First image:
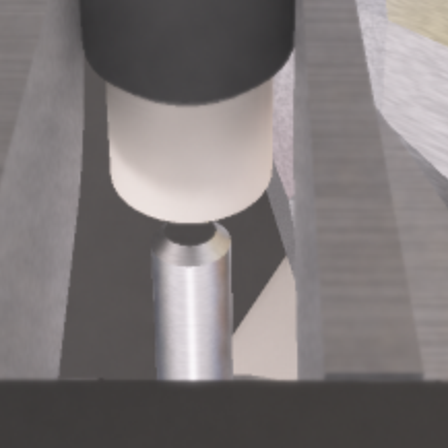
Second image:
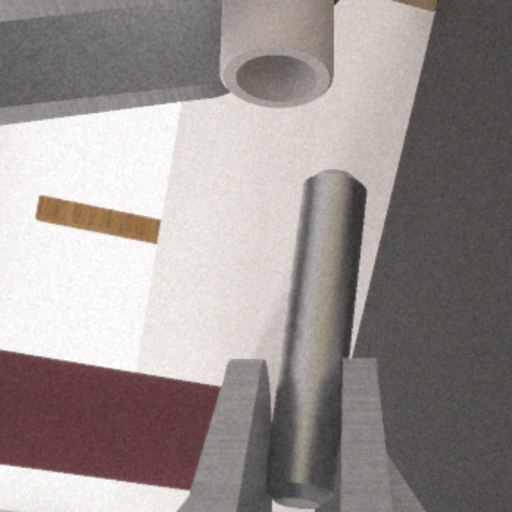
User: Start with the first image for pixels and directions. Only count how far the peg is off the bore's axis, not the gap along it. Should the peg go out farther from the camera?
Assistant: No

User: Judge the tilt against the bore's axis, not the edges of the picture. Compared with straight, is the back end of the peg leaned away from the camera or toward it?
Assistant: Toward the camera
